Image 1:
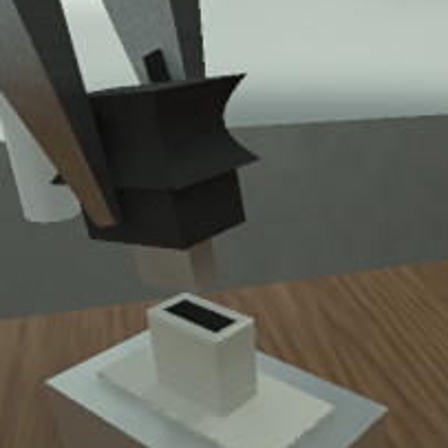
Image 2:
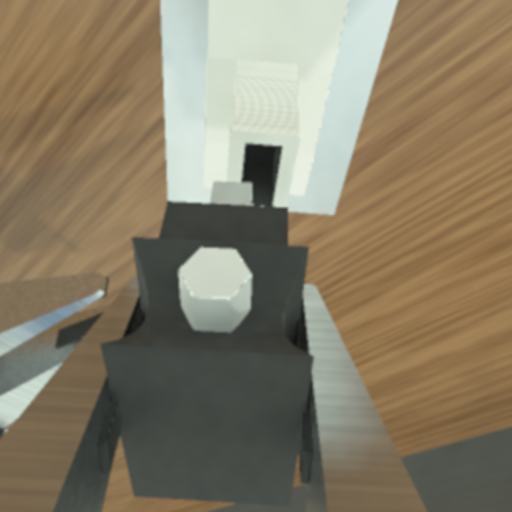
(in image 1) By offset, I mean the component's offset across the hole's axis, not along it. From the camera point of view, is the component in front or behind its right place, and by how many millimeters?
In front, 4.1 mm

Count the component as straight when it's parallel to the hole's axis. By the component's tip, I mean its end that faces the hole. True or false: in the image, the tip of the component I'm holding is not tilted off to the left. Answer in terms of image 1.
True

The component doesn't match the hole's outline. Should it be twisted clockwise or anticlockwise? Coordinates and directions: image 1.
clockwise

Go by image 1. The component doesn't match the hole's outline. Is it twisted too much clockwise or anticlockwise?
anticlockwise

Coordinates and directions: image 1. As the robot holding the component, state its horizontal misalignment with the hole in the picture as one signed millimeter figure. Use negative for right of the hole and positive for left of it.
+4.7 mm

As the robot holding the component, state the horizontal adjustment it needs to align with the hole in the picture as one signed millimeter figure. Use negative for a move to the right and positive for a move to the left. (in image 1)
-4.7 mm

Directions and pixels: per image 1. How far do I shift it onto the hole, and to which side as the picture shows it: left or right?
4.7 mm to the right

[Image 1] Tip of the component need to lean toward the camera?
No
